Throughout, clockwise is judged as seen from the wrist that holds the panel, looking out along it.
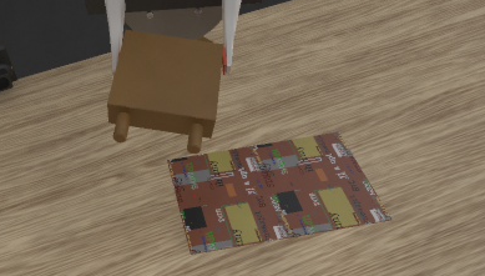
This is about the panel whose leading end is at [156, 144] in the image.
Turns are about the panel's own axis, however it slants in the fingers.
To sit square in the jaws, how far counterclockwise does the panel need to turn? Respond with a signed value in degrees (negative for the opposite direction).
-9

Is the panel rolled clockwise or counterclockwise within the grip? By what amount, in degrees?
9° counterclockwise
